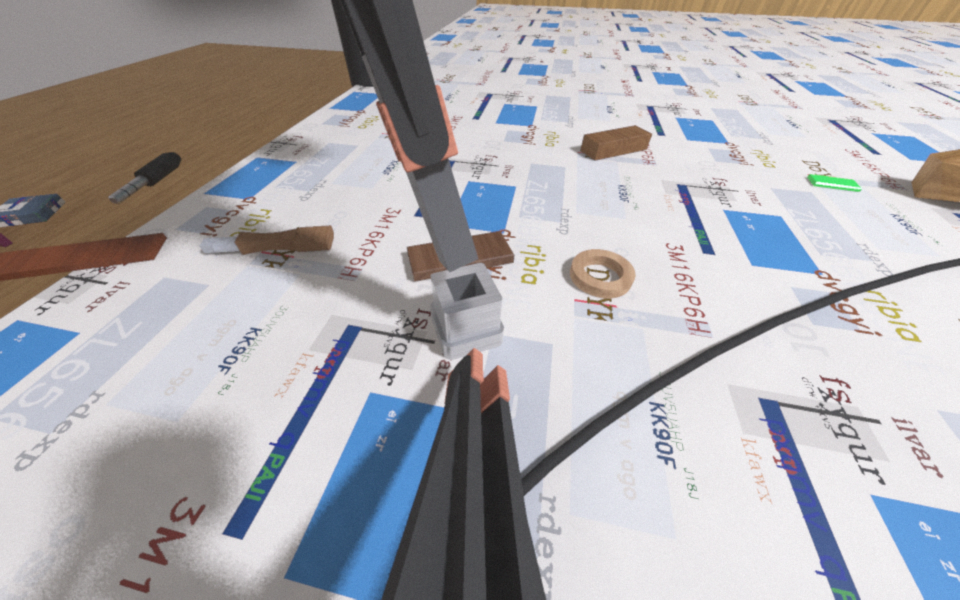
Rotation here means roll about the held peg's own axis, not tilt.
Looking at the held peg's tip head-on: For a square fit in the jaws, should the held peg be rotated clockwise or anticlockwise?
anticlockwise
